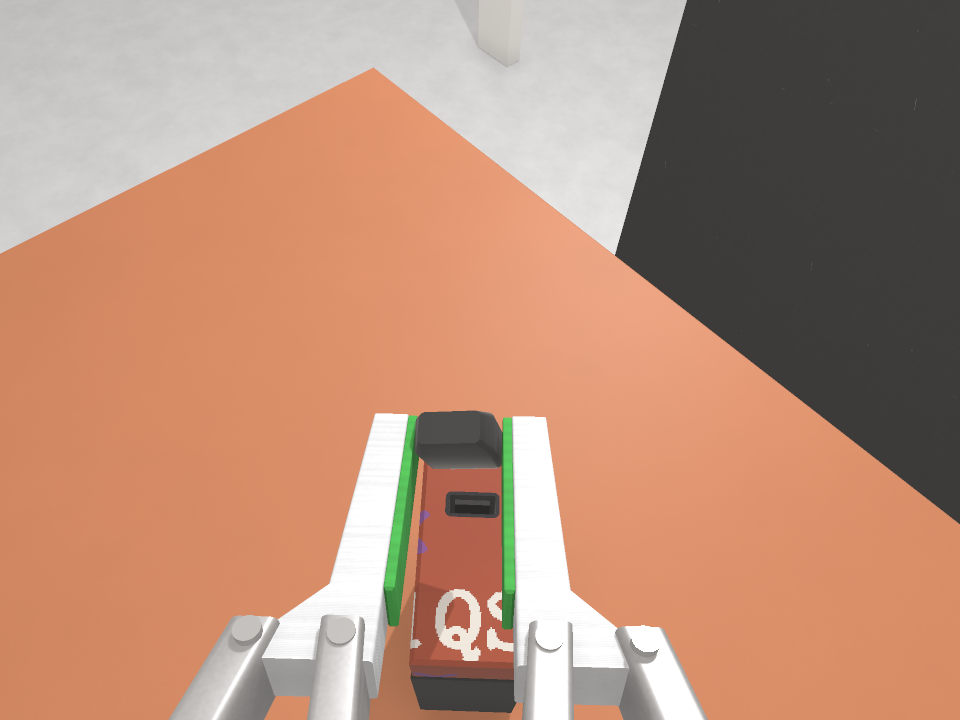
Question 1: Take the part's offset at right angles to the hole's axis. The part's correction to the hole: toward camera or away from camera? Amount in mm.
Toward camera, 3 mm.

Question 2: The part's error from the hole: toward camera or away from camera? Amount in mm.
Away from camera, 3 mm.

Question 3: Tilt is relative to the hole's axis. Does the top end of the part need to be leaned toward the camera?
No

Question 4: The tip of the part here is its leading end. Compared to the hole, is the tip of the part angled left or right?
Right.

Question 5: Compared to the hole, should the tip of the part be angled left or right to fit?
Left.
